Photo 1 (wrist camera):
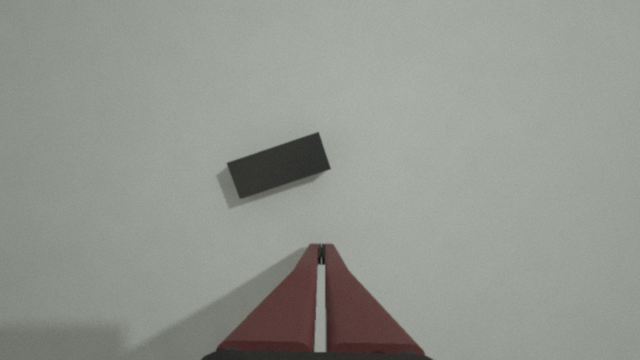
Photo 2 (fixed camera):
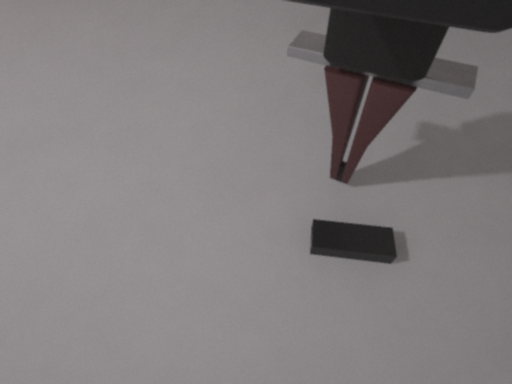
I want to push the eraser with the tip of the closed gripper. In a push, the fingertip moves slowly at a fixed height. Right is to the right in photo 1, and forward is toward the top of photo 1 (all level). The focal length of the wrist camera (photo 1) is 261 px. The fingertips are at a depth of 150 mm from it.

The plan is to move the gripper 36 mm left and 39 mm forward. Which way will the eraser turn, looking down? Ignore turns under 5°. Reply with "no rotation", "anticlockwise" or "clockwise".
clockwise
